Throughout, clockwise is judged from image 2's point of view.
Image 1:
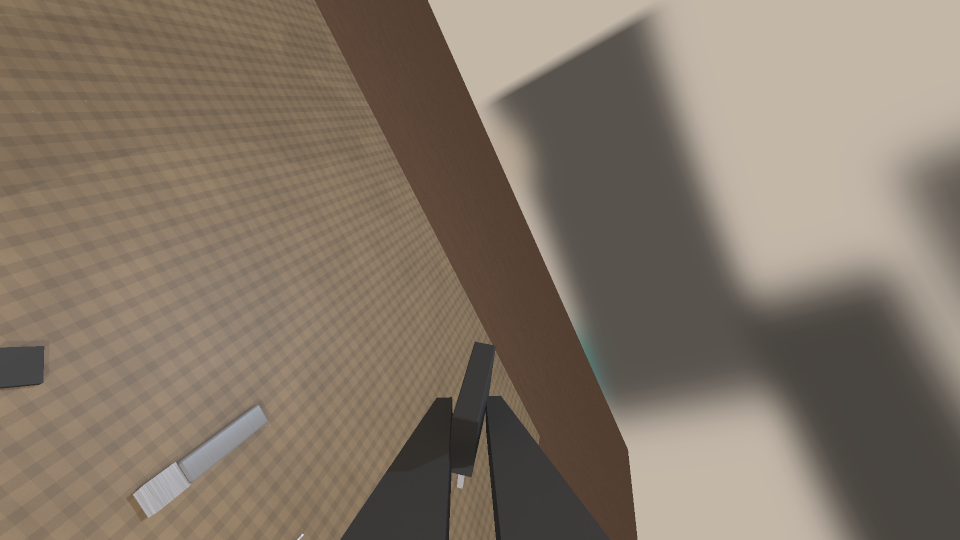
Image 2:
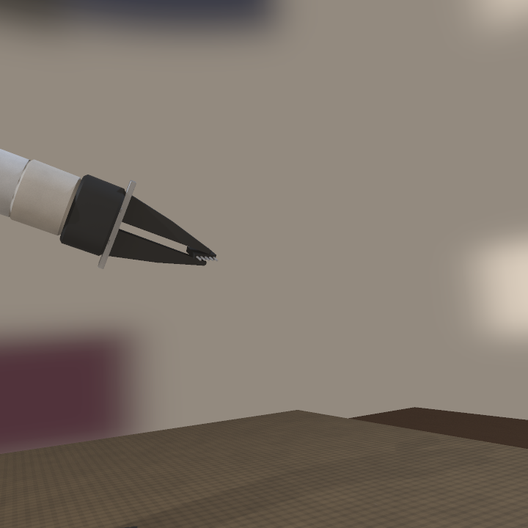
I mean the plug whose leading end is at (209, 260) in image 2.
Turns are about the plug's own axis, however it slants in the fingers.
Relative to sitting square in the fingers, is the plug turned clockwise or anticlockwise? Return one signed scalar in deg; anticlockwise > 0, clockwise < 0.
13
